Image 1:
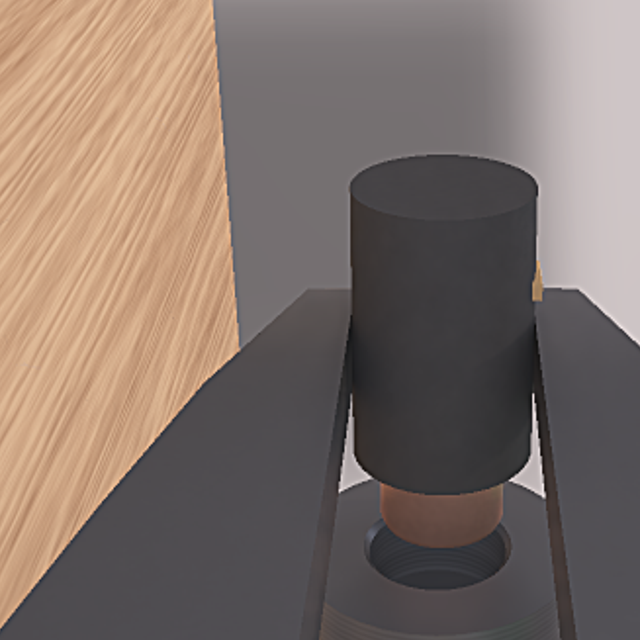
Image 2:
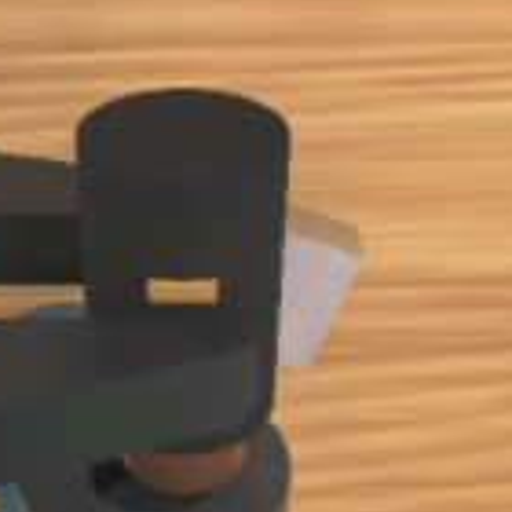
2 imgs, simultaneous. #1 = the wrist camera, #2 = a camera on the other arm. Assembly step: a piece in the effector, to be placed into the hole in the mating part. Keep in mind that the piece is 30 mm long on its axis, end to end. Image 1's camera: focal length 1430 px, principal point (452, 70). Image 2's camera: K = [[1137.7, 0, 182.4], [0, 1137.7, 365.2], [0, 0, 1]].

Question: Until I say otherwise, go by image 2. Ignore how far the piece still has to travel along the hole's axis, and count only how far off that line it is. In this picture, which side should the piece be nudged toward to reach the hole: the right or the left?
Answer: It should be nudged toward the left.
